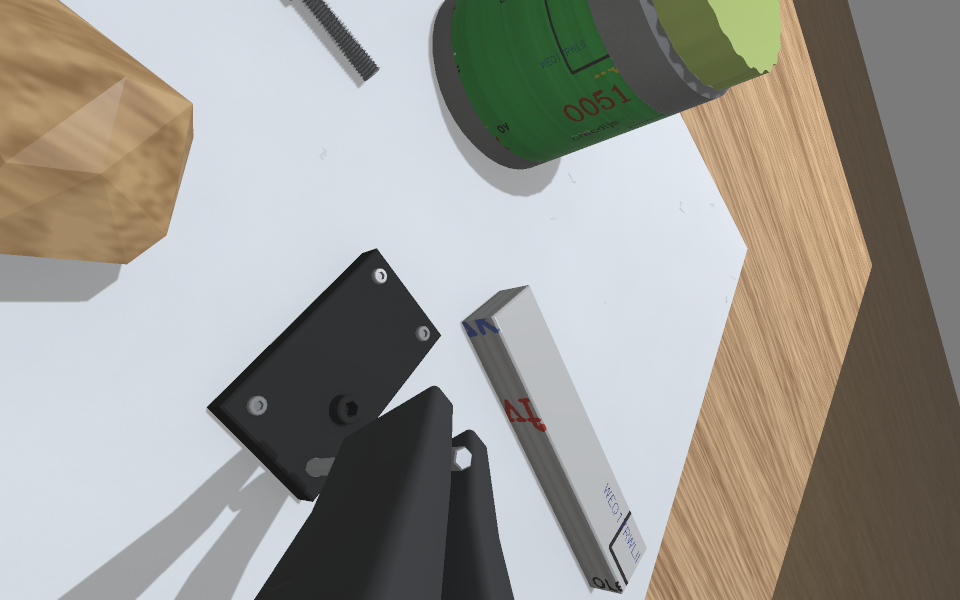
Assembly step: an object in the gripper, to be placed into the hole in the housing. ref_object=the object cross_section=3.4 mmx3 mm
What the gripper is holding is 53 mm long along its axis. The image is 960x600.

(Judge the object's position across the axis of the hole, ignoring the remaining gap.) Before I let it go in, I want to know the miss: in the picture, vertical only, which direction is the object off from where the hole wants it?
Down
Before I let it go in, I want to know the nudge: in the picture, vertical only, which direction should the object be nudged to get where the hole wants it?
Up
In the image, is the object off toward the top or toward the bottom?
Bottom
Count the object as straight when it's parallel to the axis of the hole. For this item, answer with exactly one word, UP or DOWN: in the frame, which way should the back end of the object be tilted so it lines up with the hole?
DOWN
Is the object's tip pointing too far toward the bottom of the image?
Yes
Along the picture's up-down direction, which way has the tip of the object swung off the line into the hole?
Downward
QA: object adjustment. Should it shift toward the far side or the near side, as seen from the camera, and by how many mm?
Far side, 14.3 mm
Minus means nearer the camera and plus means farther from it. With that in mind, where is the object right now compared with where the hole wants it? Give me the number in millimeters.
-14.3 mm
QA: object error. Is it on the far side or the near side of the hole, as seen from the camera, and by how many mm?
Near side, 14.3 mm
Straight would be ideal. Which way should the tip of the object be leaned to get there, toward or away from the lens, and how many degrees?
Toward the lens, 7.6°
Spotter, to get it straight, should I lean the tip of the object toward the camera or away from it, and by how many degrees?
Toward the camera, 7.6°
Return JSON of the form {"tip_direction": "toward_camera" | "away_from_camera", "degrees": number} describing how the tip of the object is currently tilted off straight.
{"tip_direction": "away_from_camera", "degrees": 7.6}
